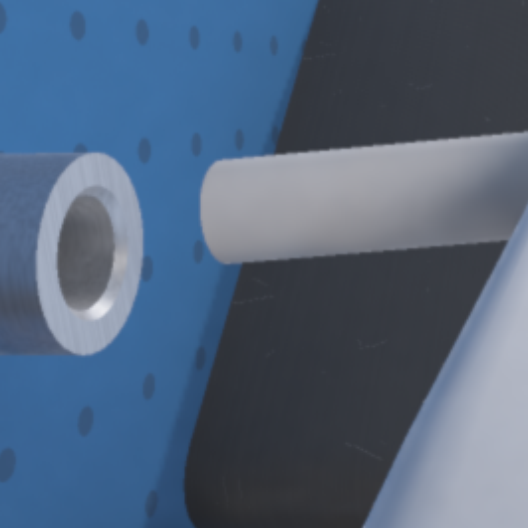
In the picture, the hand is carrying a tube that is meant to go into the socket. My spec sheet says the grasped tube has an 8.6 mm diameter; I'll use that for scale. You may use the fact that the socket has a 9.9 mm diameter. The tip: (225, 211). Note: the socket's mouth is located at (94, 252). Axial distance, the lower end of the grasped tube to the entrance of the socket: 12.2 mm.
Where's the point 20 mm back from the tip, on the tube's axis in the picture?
(460, 191)
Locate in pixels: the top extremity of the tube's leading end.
(223, 160)
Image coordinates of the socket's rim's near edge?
(62, 254)
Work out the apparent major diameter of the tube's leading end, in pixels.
103 px
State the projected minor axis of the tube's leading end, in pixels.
47 px
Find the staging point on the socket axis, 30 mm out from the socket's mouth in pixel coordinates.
(442, 249)
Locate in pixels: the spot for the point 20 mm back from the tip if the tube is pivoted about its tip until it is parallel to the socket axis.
(463, 209)
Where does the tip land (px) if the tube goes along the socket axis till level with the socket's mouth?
(81, 213)
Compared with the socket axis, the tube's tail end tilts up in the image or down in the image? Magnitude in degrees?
Up, 4°
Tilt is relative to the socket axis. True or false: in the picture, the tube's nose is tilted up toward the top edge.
False
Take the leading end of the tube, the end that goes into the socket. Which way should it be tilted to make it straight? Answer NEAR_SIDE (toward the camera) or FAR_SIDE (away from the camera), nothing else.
NEAR_SIDE
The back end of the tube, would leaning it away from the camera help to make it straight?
Yes
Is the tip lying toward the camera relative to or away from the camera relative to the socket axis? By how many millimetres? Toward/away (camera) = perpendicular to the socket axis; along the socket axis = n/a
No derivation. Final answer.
Toward, 2.3 mm
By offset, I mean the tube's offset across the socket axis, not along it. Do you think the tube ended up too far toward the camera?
Yes
